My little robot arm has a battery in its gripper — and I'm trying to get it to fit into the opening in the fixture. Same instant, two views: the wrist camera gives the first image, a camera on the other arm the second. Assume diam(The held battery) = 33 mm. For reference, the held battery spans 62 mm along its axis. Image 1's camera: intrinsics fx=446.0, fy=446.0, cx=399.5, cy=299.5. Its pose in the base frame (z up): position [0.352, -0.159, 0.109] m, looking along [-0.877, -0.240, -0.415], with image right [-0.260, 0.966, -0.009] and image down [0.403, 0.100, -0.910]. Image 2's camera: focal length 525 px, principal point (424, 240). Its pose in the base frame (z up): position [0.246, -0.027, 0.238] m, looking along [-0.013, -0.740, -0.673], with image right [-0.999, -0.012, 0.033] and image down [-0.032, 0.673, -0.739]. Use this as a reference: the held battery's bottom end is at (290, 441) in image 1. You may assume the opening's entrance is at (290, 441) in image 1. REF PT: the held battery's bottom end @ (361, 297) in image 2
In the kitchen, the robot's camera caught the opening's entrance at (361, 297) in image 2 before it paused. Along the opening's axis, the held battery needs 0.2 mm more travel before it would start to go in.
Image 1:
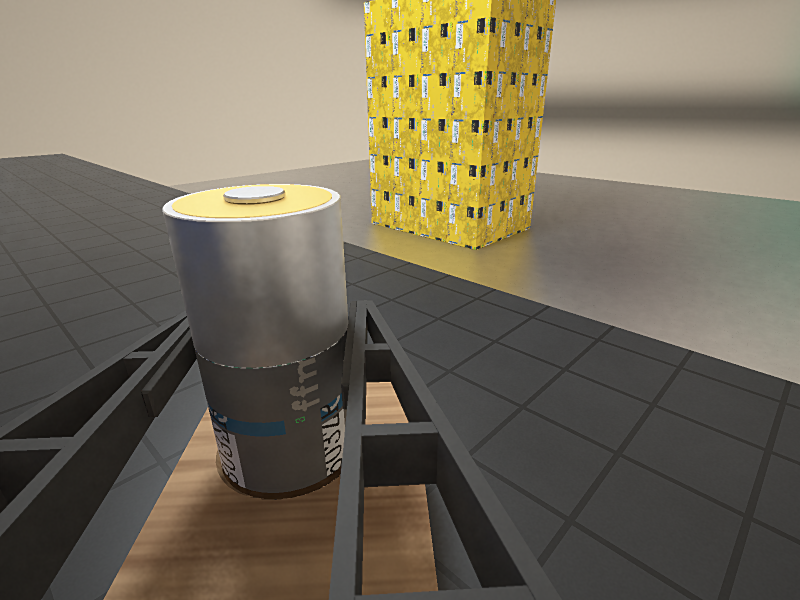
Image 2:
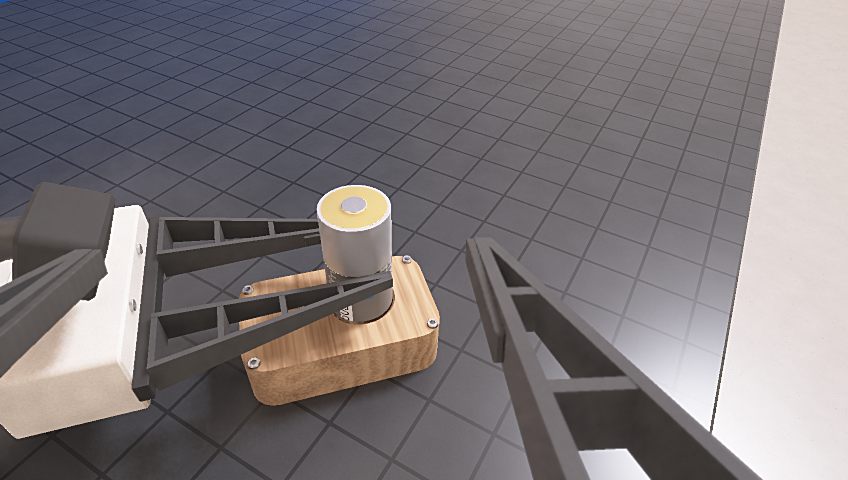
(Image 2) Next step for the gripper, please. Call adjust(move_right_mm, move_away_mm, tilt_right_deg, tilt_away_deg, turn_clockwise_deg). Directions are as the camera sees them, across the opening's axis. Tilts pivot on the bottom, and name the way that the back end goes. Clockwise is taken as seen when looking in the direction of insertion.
adjust(0.0, -0.2, 0, 0, 0)
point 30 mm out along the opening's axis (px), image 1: (276, 337)
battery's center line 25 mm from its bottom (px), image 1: (278, 356)
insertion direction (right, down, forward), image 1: [0.01, 0.91, 0.42]
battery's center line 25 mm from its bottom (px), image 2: (358, 263)
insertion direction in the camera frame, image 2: [-0.03, 0.74, 0.67]
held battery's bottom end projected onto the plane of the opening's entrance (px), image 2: (361, 297)
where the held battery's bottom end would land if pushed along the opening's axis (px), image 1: (290, 441)
